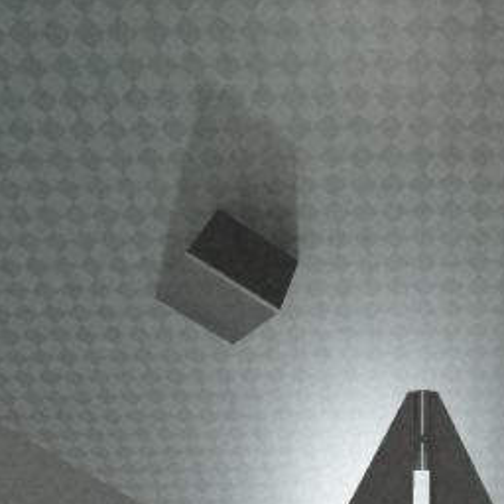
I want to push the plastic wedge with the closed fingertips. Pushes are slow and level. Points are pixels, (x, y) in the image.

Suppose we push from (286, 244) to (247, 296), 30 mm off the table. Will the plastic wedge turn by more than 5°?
Yes
